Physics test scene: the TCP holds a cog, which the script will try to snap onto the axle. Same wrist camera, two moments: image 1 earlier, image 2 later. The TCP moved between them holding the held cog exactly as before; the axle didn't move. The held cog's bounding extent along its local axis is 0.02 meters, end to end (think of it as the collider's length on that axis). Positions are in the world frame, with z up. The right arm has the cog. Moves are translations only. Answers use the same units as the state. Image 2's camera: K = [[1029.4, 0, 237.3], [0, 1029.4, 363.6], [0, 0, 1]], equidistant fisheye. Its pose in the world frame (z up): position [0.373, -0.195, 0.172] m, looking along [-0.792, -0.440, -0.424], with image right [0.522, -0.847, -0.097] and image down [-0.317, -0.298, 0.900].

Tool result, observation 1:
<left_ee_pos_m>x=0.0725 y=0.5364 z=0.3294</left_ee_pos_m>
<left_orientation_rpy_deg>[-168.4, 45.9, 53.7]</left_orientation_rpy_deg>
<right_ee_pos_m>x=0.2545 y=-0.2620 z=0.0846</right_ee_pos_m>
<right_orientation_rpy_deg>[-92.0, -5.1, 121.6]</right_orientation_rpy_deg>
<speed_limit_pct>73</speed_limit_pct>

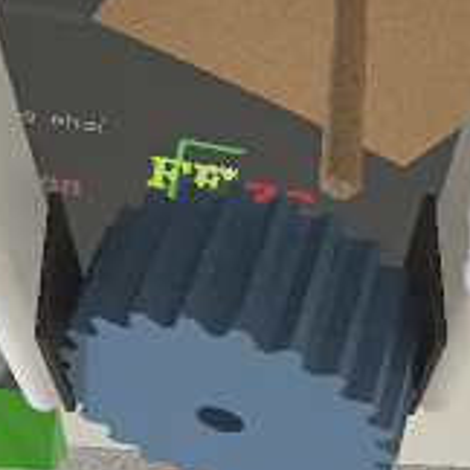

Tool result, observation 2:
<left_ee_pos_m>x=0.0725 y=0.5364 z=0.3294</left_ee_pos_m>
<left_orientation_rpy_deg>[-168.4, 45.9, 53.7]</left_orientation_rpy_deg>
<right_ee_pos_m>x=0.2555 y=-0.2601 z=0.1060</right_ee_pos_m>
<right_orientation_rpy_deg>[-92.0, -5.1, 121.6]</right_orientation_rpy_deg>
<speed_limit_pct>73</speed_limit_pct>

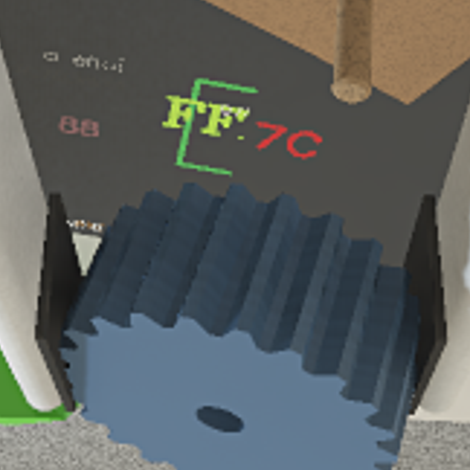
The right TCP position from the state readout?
x=0.2555 y=-0.2601 z=0.1060
